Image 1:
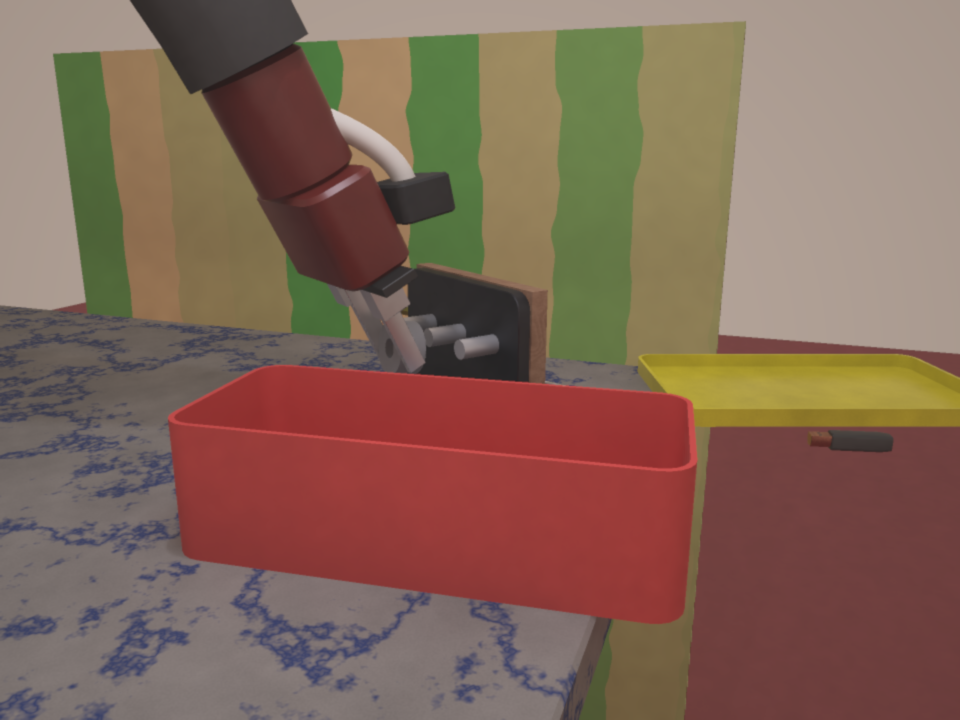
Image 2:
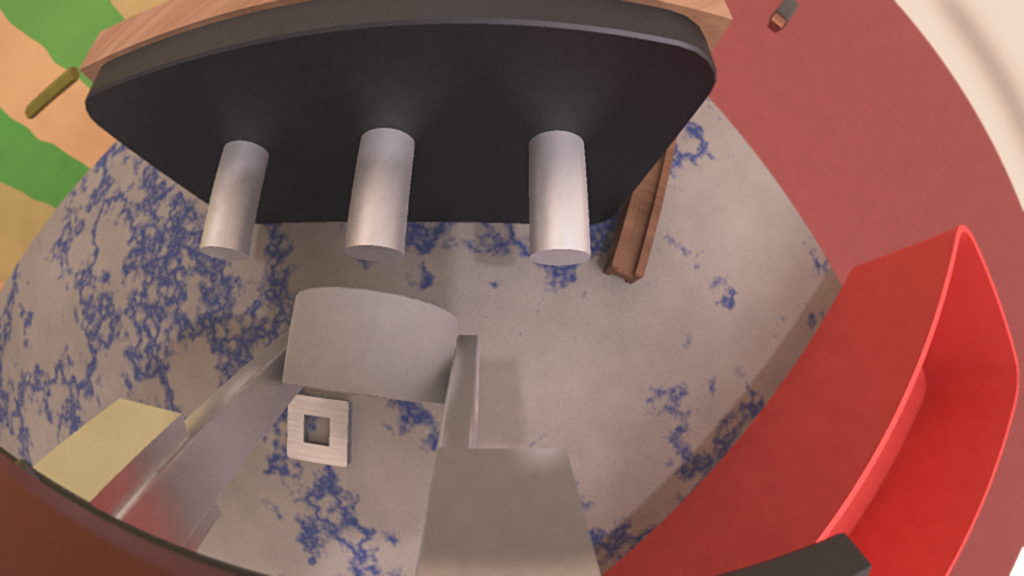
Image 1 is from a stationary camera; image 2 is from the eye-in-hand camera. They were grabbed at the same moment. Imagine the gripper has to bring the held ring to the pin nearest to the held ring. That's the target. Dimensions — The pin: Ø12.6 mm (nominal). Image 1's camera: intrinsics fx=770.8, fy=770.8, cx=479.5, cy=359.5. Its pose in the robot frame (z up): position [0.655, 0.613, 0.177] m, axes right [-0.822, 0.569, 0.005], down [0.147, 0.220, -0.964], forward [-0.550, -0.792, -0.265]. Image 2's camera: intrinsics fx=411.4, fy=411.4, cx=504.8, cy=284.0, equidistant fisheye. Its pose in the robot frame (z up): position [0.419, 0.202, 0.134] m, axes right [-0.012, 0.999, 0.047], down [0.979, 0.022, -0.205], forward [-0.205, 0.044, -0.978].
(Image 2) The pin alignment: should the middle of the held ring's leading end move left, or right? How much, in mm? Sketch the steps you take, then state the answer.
Leading end at (376, 312), pin at (374, 253)
Gap along the axis ≈ 11.4 mm
Pushed straight on, it lands at (380, 260)
Its miss has a component of 7.1 px right
Scale that way ≈ 4.62 px/mm
Offset = 7.1 / 4.62 = 1.5 mm
Final answer: Left, 1.5 mm

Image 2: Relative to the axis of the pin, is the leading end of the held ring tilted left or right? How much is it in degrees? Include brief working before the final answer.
Leading end at (376, 312)
10 mm back along its center line: (370, 358)
If it were straight, that would be at (374, 358)
The difference has a component of 3.9 px left
At about 4.7 px/mm, that's 3.9 / 4.7 = 0.8 mm
Its rear end leans asin(0.8 / 10) = 5° that way, so its leading end points right
Final answer: Right, 5 degrees

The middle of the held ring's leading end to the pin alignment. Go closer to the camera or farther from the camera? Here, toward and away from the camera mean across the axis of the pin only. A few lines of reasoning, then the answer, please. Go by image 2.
Image 2: leading end at (376, 312), pin at (374, 253)
Image 1: leading end at (413, 347), pin at (428, 337)
Let g be the gap along the axis, d the offset away from image 2's camera, and s the offset to the right in image 2
s ≈ 1.5 mm
In image 2 it looks 12.3 mm out along the axis: 0.97 g + 0.26 d = 12.3
In image 1 it looks 5.0 mm across the axis (down is positive): 0.85 d + 0.53 s = 5.0
Solving: g = 11.4 mm, d = 4.9 mm
Final answer: Closer

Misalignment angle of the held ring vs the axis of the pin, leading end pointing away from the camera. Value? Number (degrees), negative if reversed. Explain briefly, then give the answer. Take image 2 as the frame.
If it were straight, the held ring would be seen about 83° from end-on
It's seen about 78° from end-on
Its rear end leans 83 - 78 = 5° closer to the camera, so its leading end points farther from the camera
Final answer: 5
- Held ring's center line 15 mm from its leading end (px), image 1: (393, 348)
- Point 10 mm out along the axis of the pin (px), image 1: (415, 339)
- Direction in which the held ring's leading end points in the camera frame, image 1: [0.85, -0.03, 0.53]
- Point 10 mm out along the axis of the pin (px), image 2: (370, 301)
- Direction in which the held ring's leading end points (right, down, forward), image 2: [0.06, -0.95, 0.31]
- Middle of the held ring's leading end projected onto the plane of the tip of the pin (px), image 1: (428, 345)

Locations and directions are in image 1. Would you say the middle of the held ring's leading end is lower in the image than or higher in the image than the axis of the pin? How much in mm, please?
Lower, 5.0 mm

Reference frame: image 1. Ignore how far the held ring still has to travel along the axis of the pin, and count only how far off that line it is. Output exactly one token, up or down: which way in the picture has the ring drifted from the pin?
down
